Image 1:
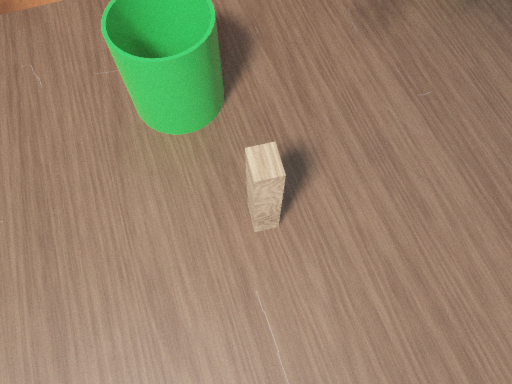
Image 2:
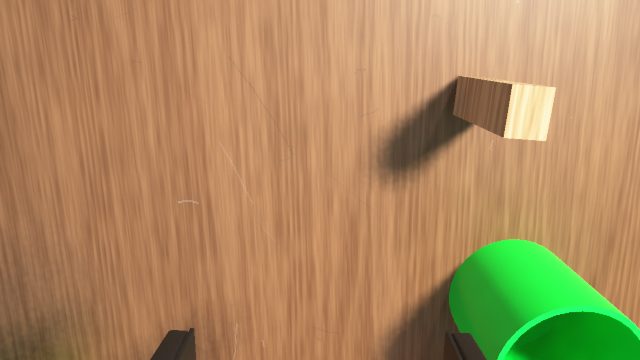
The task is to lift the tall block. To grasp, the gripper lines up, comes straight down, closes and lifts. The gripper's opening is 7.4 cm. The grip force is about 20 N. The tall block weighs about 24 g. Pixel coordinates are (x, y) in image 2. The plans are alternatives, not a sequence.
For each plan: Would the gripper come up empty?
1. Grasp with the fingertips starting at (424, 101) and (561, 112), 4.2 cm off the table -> No.
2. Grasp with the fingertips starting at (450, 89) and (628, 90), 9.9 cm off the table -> Yes.
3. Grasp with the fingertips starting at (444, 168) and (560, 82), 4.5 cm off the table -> Yes.
